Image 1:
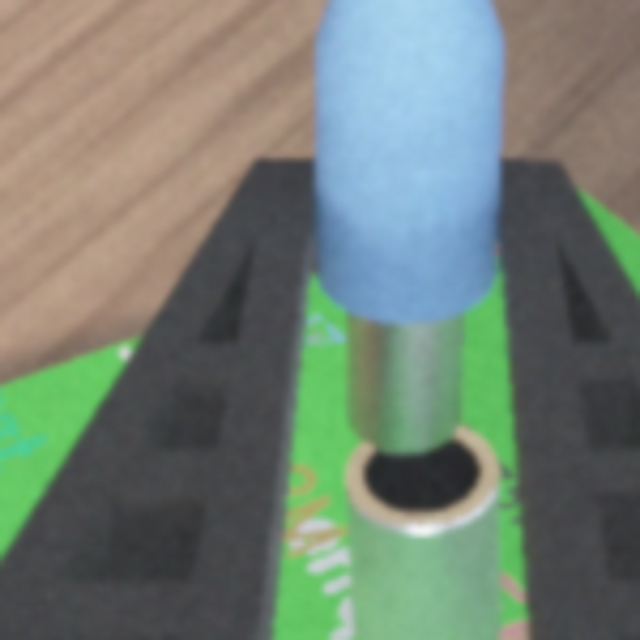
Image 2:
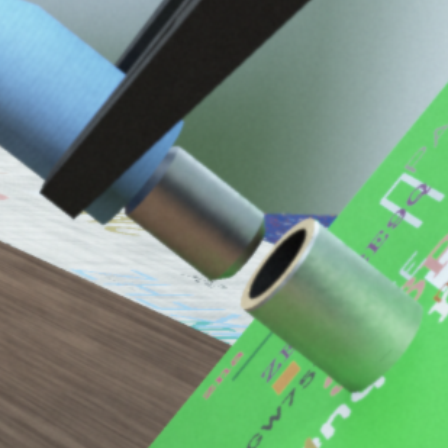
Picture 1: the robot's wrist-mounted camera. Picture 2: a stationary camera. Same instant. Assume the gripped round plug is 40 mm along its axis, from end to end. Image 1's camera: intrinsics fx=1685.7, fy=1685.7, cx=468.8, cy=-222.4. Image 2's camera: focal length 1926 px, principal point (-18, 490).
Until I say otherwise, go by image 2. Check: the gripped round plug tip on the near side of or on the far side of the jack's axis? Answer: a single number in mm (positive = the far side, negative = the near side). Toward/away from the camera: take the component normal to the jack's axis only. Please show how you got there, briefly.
Image 2: tip at (245, 254), jack at (277, 263)
Image 1: tip at (404, 428), jack at (422, 472)
Let g be the gap along the axis, d the offset away from image 2's camera, and s the offset downward in image 2
s ≈ 1.3 mm
In image 2 it looks 3.2 mm out along the axis: 0.97 g + 0.26 d = 3.2
In image 1 it looks -1.3 mm across the axis (right is positive): 0.86 d - 0.51 s = -1.3
Solving: g = 3.5 mm, d = -0.7 mm
Final answer: -0.7
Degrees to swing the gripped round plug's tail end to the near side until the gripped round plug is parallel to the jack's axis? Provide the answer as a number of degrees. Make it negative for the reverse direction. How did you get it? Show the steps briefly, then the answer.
If it were straight, the gripped round plug would be seen about 76° from end-on
It's seen about 78° from end-on
Its tail end leans 78 - 76 = 2° to the far side, so its tip points to the near side
Final answer: +2
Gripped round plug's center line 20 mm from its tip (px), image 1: (407, 198)
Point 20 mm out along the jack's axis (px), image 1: (416, 248)
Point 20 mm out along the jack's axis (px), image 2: (130, 147)
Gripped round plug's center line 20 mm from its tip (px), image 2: (96, 137)
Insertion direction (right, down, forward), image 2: [0.79, 0.57, 0.21]
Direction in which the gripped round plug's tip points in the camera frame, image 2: [0.79, 0.58, 0.17]
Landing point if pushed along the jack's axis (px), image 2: (271, 274)
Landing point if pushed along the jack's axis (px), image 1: (405, 466)
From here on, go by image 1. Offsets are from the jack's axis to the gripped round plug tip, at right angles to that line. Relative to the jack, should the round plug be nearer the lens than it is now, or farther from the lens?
Nearer
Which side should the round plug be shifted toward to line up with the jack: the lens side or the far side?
the lens side
